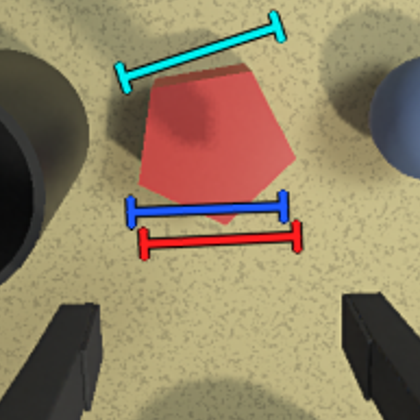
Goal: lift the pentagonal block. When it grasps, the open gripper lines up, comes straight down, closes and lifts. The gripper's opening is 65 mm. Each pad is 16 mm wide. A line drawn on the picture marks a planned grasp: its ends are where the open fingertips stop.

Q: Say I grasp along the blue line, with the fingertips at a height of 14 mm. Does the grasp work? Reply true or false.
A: false
